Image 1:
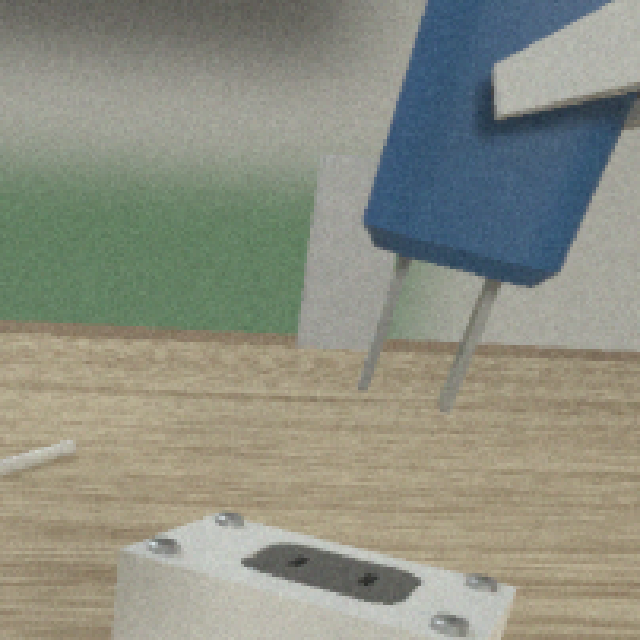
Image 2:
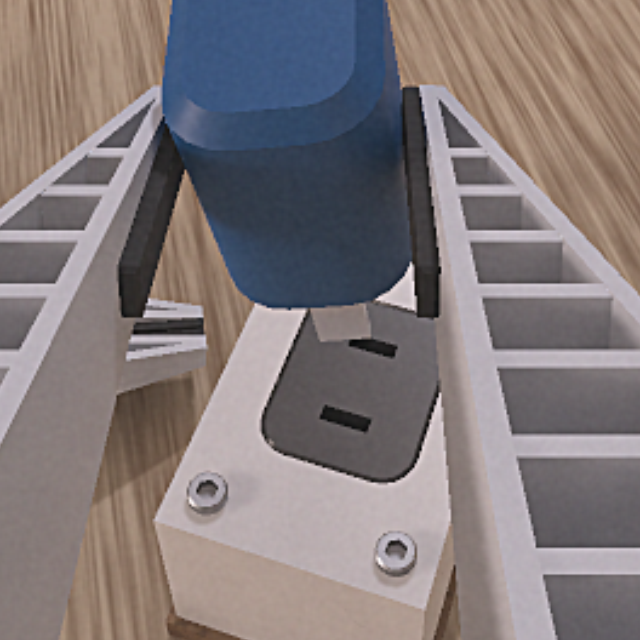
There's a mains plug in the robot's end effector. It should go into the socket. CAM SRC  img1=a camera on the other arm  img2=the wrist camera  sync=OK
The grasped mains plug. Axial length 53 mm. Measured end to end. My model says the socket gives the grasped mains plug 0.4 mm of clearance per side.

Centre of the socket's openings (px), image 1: [332, 570]
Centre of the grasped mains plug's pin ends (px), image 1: [402, 397]
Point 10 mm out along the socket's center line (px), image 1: [345, 513]
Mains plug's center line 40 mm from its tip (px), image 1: [522, 67]
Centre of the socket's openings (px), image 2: [359, 381]
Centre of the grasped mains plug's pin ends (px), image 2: [346, 289]
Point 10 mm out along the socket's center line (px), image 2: [359, 342]
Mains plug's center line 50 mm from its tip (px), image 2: [274, 32]
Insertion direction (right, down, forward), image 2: [0.00, 0.72, 0.69]
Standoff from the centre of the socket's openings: 28.9 mm
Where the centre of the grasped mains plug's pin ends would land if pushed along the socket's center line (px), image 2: [347, 410]
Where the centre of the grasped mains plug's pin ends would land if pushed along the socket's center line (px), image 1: [360, 578]
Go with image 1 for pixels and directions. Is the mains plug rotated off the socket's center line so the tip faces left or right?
Left
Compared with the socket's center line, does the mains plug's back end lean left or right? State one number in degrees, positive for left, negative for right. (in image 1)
-7
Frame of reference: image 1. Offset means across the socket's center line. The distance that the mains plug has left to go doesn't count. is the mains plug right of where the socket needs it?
yes
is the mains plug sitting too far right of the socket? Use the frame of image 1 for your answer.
yes
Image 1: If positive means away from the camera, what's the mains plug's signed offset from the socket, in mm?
-1.5 mm
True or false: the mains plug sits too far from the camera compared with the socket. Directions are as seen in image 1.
False
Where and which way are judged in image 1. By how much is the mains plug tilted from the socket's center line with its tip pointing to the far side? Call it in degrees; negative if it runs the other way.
7
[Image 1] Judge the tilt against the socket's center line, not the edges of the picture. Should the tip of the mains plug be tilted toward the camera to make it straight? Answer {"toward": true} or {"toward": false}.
{"toward": true}
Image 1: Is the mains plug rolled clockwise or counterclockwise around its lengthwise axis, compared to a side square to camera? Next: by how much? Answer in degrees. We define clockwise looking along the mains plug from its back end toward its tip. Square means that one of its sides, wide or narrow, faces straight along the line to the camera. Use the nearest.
Counterclockwise, 6°
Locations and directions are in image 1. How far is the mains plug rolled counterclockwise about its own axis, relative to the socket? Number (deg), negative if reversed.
18
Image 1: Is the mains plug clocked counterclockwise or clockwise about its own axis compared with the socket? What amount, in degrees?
Counterclockwise, 18°
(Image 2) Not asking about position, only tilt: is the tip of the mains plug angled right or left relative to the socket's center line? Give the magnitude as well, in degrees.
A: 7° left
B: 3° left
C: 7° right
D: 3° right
C
